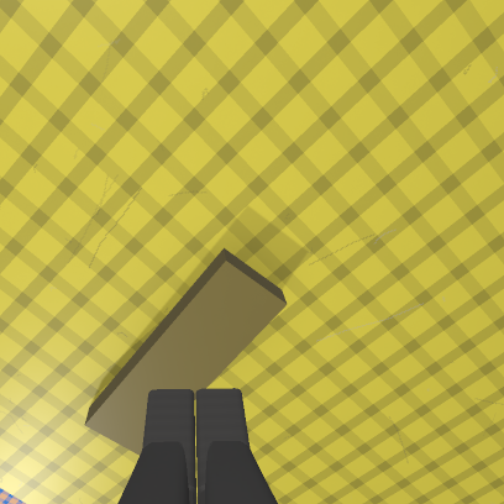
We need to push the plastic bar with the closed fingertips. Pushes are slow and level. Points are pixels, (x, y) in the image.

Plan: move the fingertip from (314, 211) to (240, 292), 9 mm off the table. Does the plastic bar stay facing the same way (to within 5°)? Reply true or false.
true
